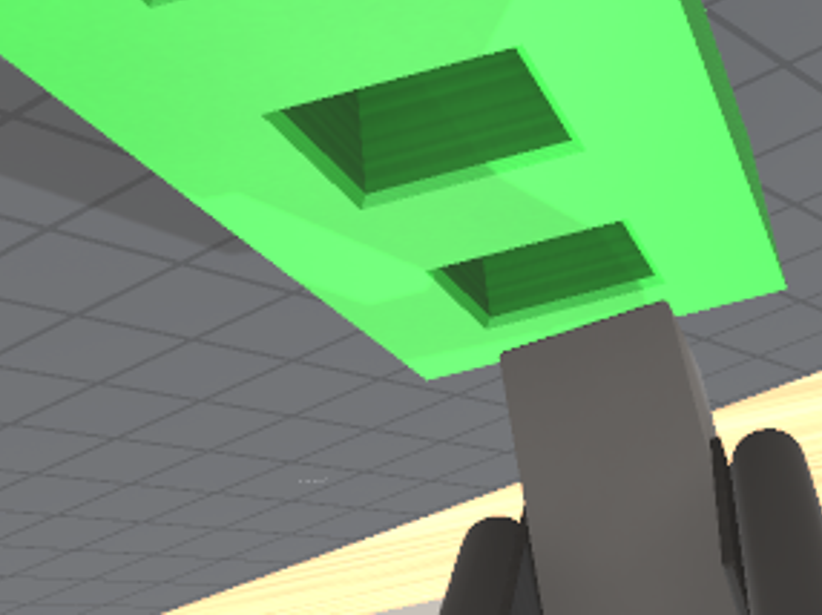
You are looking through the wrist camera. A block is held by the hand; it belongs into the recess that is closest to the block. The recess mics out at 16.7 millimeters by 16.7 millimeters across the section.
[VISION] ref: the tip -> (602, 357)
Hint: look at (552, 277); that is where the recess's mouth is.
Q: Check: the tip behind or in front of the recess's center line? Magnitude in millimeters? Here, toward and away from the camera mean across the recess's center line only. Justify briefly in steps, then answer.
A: Tip at (602, 357), recess at (552, 277)
Gap along the axis ≈ 6.6 mm
Pushed straight in, it lands at (591, 289)
Its miss has a component of 18.4 px away from the viewer
Scale that way ≈ 3.75 px/mm
Offset = 18.4 / 3.75 = 4.9 mm
Answer: Behind, 4.9 mm

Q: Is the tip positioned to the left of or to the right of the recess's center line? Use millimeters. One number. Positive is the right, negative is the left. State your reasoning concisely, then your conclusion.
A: Tip at (602, 357), recess at (552, 277)
Gap along the axis ≈ 6.6 mm
Pushed straight in, it lands at (591, 289)
Its miss has a component of 36.5 px to the right
Scale that way ≈ 10.73 px/mm
Offset = 36.5 / 10.73 = 3.4 mm
Answer: 3.4

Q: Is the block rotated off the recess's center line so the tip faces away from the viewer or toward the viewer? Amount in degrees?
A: Away, 8°

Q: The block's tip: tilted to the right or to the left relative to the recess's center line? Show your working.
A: Tip at (602, 357)
20 mm back along its center line: (652, 578)
If it were straight, that would be at (642, 589)
The difference has a component of 11.2 px to the right
At about 11.94 px/mm, that's 11.2 / 11.94 = 0.9 mm
Its tail end leans asin(0.9 / 20) = 3° that way, so its tip points to the left
Answer: Left

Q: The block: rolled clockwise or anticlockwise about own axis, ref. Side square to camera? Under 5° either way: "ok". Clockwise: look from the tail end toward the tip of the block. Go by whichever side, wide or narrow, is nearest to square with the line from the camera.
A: Anticlockwise

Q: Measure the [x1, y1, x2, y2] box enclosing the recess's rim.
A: [436, 224, 657, 325]

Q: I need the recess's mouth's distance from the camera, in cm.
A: 13.4 cm

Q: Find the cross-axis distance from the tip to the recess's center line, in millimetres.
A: 6.0 mm
